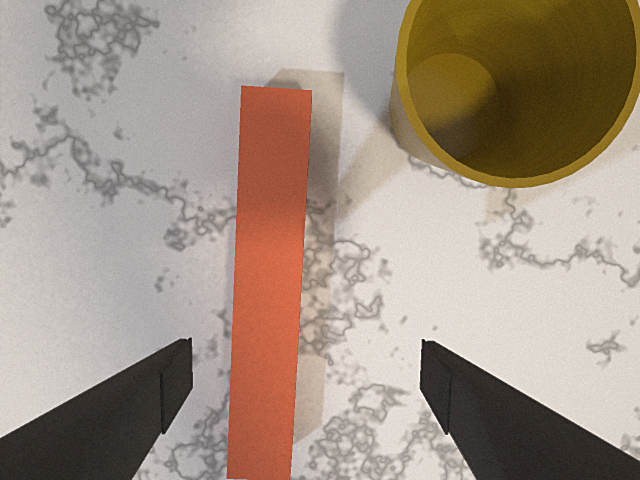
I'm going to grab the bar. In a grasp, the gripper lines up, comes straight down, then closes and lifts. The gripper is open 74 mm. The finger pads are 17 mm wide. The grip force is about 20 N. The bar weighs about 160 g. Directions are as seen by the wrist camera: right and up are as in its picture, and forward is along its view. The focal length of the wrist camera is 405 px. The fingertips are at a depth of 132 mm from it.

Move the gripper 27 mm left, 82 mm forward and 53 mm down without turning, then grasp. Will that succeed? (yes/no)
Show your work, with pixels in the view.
Open fingertips: (190, 416) and (331, 416)
Their height above the table: 18 mm
Way in: clear.
The fingers overlap it by 12 mm from their tips.
Width at the pads: 32 mm
Once gripped, the pads press on it head-on.
Weight: about 160 g
Center of mass: (270, 287), 69 mm horizontally from the middle of where it's gripped
The pads can hold that.
Answer: yes

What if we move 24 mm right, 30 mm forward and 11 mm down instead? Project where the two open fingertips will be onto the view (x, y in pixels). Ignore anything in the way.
(276, 366) and (461, 367)

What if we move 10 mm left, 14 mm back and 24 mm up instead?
(141, 294) and (396, 296)

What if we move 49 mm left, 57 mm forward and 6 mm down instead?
(125, 337) and (285, 339)

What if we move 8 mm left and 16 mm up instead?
(167, 314) and (395, 315)

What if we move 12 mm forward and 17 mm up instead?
(203, 305) and (412, 307)

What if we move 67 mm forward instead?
(236, 320) and (386, 322)

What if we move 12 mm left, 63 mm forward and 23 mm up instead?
(208, 274) and (363, 276)

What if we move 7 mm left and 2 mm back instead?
(167, 364) and (400, 366)
